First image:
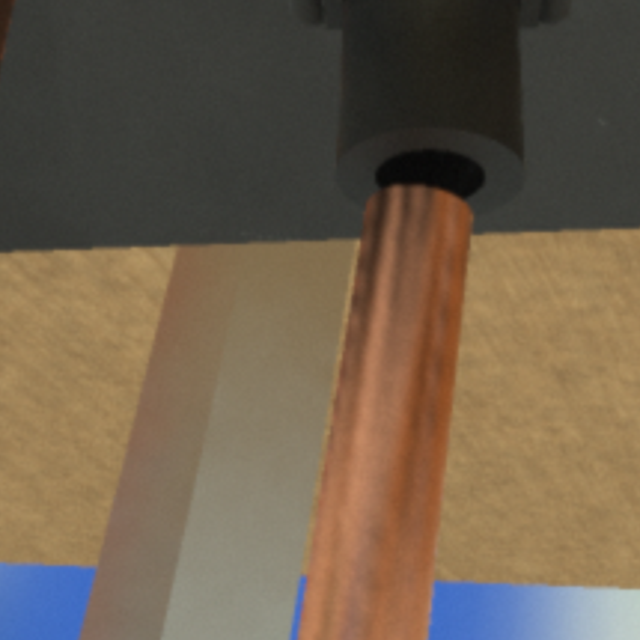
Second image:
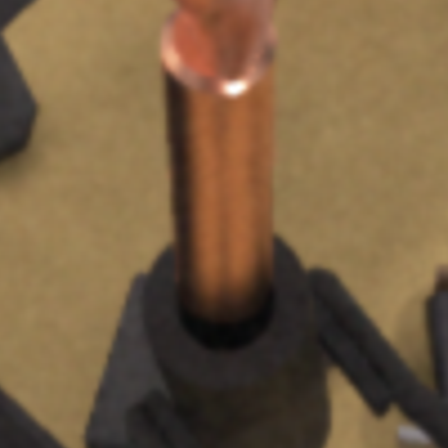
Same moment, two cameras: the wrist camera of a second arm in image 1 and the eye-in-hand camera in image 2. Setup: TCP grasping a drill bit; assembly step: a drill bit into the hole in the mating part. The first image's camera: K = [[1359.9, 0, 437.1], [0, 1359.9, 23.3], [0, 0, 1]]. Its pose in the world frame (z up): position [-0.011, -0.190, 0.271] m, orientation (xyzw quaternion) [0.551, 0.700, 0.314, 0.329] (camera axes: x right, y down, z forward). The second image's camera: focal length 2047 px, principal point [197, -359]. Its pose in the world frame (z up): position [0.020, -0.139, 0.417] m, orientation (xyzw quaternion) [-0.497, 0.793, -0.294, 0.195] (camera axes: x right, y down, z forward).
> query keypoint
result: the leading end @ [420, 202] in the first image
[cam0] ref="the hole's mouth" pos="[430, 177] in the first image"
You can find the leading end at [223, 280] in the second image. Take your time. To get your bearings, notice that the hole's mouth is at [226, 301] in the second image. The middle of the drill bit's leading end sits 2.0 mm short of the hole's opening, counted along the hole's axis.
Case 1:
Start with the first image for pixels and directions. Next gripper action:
Tilt the drill bit's back end 6° right, pivoting on its leading end. Shift the drill bit 1 mm right and 1 mm closer to the camera. Then guide it straight in.
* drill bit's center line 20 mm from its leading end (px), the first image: [393, 404]
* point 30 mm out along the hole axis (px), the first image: [428, 493]
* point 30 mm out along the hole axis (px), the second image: [195, 190]
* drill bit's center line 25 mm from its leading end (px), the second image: [221, 171]
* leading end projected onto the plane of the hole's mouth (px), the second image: [225, 287]
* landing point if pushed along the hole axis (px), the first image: [420, 184]

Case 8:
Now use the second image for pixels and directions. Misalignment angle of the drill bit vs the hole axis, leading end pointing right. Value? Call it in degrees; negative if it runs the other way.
-6

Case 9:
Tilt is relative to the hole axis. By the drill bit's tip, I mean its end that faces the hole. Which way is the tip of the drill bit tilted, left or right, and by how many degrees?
Left, 6 degrees
